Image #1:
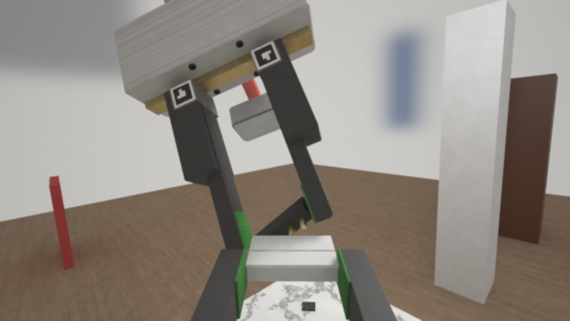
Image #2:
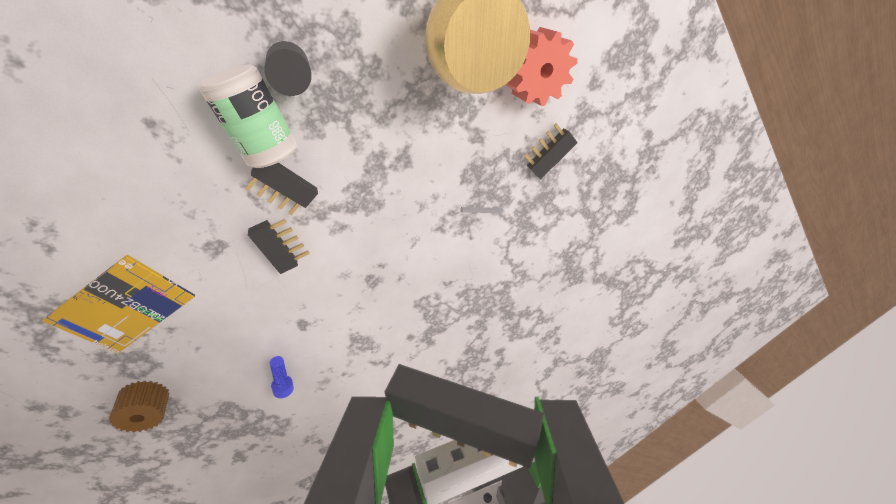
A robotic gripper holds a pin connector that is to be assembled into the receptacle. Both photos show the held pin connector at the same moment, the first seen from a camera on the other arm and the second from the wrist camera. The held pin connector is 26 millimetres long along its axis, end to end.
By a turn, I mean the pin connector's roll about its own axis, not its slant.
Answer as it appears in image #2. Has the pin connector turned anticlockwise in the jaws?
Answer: no
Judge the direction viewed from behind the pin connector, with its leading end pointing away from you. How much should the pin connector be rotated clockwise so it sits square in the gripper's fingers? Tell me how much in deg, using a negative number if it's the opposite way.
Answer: -19
